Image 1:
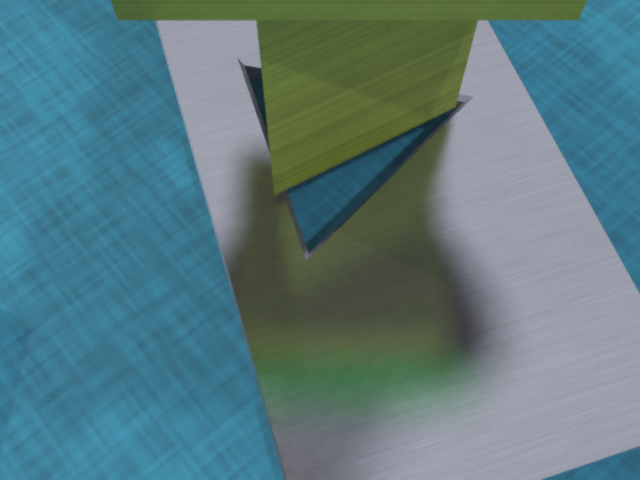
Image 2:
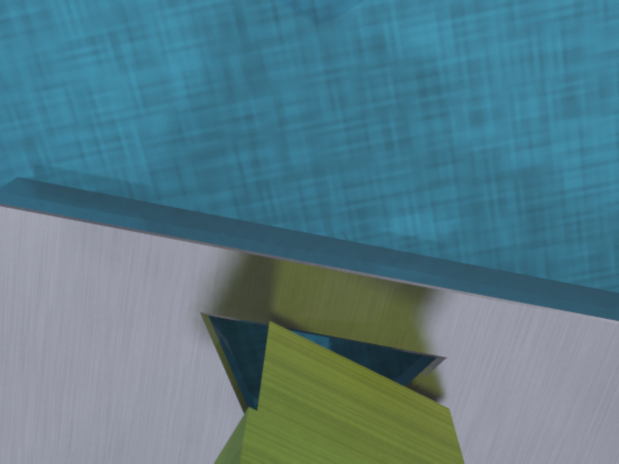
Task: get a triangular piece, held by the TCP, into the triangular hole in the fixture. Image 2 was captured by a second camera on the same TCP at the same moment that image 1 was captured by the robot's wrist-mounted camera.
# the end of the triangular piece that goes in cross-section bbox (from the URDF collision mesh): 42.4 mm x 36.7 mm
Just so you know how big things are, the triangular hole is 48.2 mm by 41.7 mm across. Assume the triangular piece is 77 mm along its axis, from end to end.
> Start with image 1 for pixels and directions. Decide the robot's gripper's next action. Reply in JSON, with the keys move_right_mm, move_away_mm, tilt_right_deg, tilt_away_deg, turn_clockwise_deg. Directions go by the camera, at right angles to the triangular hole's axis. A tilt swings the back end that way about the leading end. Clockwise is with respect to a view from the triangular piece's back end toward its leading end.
{"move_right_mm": 0.5, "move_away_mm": -5.1, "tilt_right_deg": -1, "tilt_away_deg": 0, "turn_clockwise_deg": -17}
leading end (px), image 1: (336, 107)
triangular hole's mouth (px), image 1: (338, 132)
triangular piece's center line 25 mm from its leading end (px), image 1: (339, 18)
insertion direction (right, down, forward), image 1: [0.01, 0.46, 0.89]
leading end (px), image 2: (332, 409)
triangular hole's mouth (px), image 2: (310, 395)
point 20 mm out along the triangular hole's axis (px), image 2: (308, 457)
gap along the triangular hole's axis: 1.9 mm
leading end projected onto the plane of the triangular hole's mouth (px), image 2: (332, 404)
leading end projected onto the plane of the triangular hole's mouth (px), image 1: (336, 112)

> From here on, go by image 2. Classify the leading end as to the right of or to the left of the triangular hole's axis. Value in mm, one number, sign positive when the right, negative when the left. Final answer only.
+4.6

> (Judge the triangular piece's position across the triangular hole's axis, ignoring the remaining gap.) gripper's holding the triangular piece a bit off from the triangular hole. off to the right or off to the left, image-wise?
to the right
